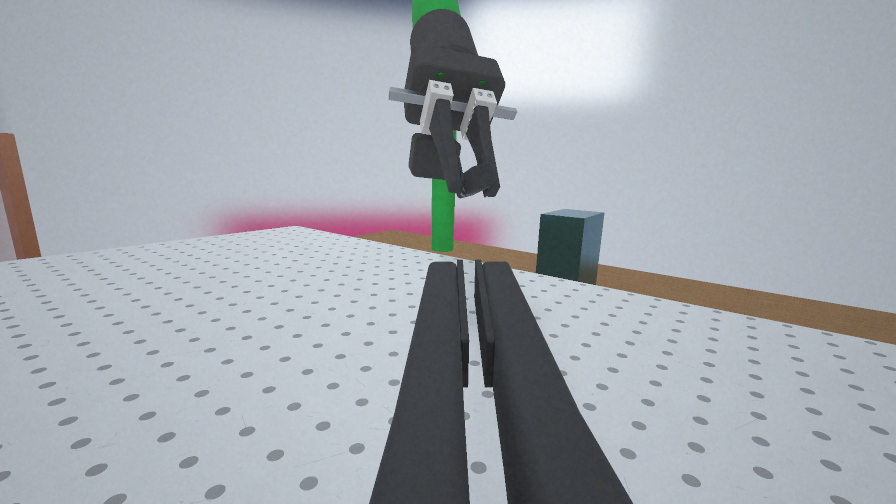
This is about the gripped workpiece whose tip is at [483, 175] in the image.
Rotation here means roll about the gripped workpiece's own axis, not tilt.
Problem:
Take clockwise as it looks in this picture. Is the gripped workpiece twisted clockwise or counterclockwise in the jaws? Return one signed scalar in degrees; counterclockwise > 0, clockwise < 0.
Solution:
20
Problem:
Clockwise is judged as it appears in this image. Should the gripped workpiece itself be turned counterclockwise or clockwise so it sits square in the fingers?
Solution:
Clockwise
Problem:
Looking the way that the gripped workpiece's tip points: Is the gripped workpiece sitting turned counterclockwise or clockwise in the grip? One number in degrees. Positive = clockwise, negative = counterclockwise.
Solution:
20
